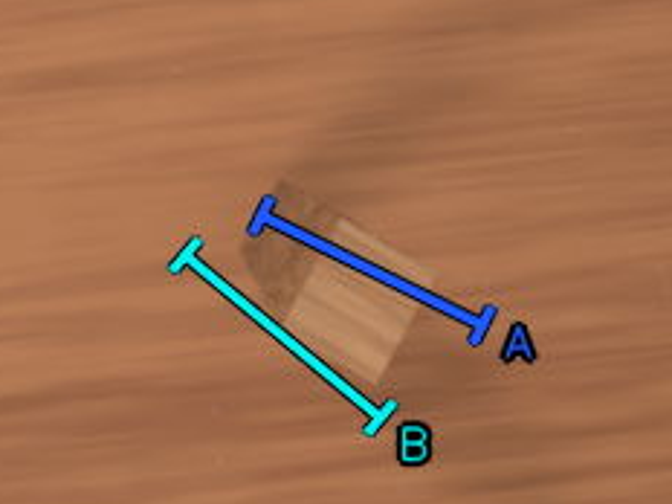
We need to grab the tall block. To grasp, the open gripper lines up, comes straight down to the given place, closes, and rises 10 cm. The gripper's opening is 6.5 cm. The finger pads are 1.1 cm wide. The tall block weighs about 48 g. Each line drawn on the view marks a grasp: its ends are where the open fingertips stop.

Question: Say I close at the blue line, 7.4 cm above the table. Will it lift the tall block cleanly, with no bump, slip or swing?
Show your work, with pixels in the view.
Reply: Open fingertips: [261, 215] and [482, 325]
Way in: clear.
The fingers overlap it by 4.8 cm from their tips.
Width at the pads: 2.9 cm
Once gripped, the pads press on it head-on.
Weight: about 48 g
Center of mass: [316, 258], 0.5 cm horizontally from the middle of where it's gripped
The pads can hold that.
Answer: Yes.
